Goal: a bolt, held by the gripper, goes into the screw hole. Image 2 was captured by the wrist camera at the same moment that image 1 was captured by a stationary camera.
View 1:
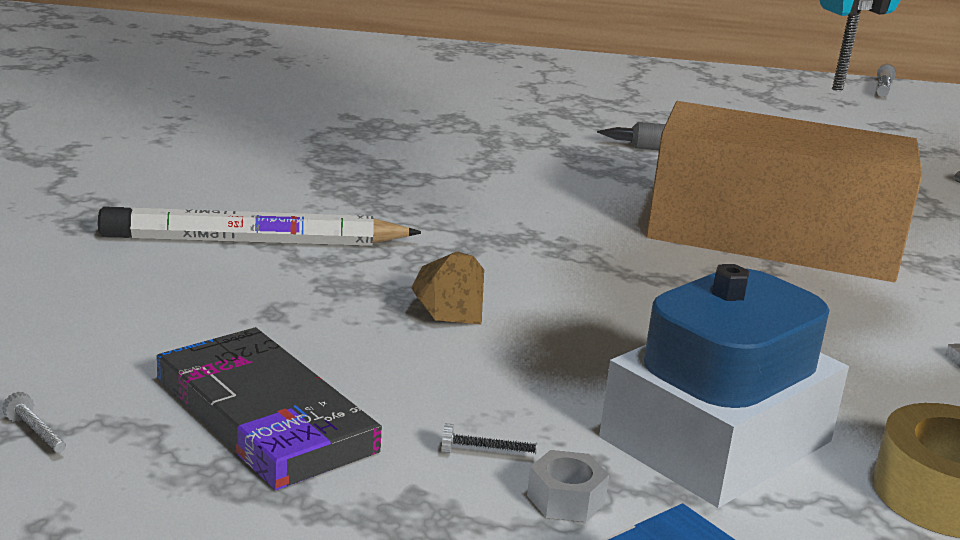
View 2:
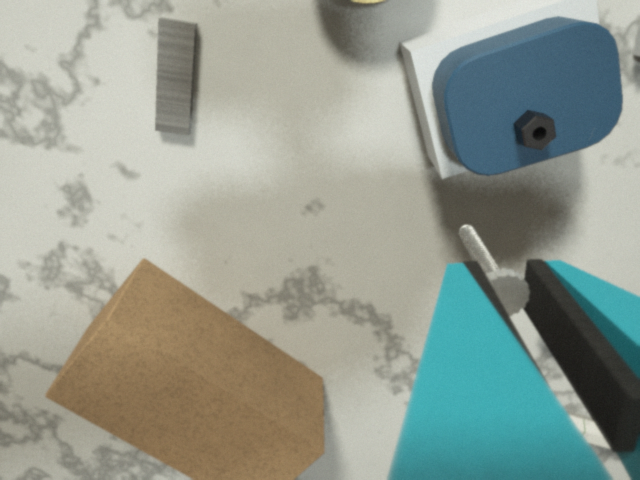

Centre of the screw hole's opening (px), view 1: [732, 270]
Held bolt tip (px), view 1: [837, 90]
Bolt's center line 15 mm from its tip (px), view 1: [850, 30]
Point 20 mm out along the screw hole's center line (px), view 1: [746, 195]
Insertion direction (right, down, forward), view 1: [-0.08, 0.90, 0.42]
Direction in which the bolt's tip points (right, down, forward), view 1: [-0.09, 0.90, 0.43]
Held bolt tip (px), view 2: [466, 231]
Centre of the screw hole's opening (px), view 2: [539, 133]
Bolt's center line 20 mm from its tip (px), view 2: [498, 286]
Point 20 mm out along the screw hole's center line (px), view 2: [573, 158]
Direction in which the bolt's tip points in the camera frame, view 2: [0.00, -0.42, 0.91]
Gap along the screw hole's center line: 43 mm
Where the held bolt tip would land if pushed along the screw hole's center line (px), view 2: [425, 160]
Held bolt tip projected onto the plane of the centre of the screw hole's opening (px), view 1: [804, 247]

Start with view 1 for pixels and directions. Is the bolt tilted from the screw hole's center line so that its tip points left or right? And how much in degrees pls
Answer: Left, 1°

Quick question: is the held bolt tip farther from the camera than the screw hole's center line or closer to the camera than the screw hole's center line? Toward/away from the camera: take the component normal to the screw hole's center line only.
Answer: Farther

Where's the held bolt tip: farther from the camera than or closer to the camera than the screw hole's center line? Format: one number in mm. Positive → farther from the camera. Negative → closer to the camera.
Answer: 23

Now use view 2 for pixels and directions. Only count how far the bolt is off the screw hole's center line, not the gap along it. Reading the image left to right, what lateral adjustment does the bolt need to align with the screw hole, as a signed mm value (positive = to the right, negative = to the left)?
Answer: +28 mm
